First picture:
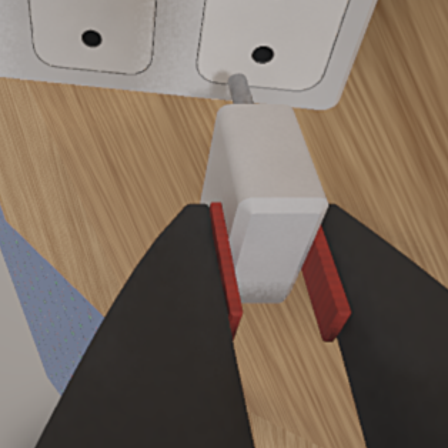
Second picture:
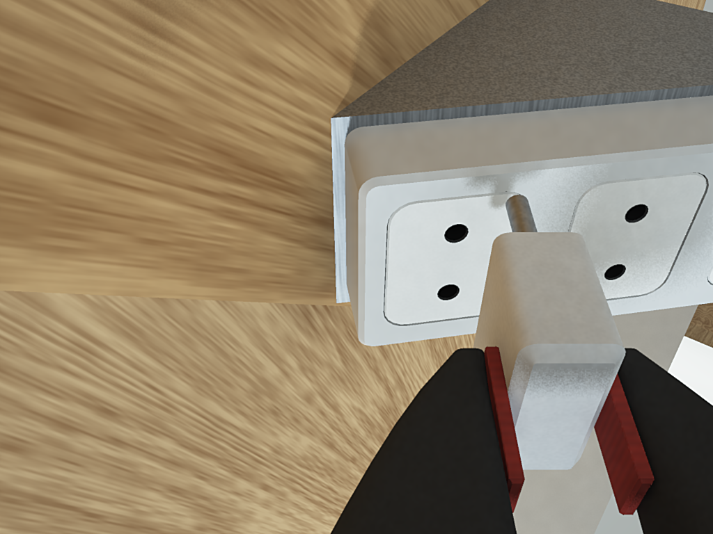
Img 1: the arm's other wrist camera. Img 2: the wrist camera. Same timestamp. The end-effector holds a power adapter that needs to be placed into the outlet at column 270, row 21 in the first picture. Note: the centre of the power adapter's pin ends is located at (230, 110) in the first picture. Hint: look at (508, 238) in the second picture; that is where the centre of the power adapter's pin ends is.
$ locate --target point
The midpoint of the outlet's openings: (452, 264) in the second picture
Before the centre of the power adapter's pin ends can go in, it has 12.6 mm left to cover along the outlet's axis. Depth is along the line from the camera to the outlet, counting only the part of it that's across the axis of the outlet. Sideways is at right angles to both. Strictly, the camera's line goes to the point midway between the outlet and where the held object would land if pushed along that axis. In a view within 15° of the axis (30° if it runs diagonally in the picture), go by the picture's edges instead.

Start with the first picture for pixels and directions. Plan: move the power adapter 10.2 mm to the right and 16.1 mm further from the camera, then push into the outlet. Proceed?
No. That move goes the wrong way. Swing the power adapter's back end 9 degrees to the left, pivoting on its tip. Move the power adapter 10.2 mm to the right and 16.1 mm nearer to the camera. Then push it straight in.
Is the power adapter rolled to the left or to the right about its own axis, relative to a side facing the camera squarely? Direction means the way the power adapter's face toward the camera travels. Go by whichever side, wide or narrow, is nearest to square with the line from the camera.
Right
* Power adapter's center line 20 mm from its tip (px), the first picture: (245, 169)
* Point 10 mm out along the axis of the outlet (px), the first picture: (272, 45)
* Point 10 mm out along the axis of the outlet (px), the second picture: (464, 294)
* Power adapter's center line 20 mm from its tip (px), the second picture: (526, 310)
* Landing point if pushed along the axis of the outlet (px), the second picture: (489, 201)
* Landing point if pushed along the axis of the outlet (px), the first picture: (230, 78)
